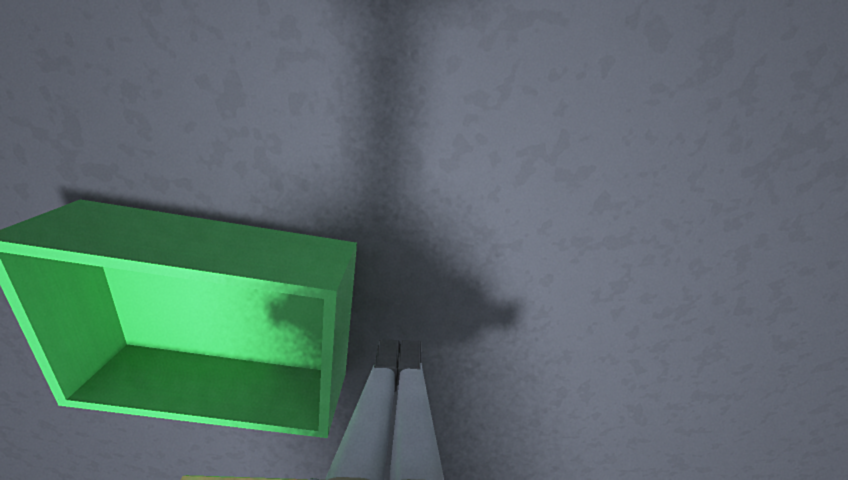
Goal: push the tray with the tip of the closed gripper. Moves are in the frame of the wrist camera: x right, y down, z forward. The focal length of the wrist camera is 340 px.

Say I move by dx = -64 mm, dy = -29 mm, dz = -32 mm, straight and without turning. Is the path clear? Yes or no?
No

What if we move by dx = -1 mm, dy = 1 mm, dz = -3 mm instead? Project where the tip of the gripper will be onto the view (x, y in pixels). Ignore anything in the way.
[398, 354]

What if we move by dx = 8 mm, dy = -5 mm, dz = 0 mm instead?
[419, 339]

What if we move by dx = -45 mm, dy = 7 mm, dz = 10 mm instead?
[304, 360]

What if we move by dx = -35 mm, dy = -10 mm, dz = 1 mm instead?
[320, 327]
